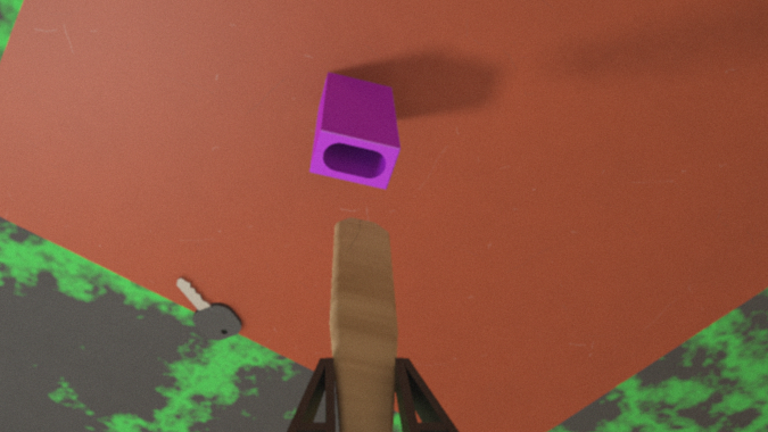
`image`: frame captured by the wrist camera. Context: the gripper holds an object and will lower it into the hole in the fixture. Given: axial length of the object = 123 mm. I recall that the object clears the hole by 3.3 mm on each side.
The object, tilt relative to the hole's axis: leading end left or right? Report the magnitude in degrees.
0°
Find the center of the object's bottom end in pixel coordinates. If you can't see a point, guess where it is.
(361, 224)
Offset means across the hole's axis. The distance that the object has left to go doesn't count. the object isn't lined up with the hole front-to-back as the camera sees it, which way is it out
back, away from the camera
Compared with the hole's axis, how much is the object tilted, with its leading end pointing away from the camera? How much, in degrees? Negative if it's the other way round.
0
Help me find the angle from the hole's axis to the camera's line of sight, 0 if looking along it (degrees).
30°
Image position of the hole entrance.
(354, 160)
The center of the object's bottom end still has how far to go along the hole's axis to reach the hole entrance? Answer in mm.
36.5 mm
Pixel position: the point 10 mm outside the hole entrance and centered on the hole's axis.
(354, 175)
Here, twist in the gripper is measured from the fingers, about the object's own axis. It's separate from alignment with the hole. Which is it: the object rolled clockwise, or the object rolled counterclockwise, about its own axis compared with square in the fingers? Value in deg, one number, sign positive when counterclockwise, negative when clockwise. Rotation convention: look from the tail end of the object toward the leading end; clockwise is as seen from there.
-13
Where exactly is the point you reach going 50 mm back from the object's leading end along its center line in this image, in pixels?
(364, 356)
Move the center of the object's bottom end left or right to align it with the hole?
left
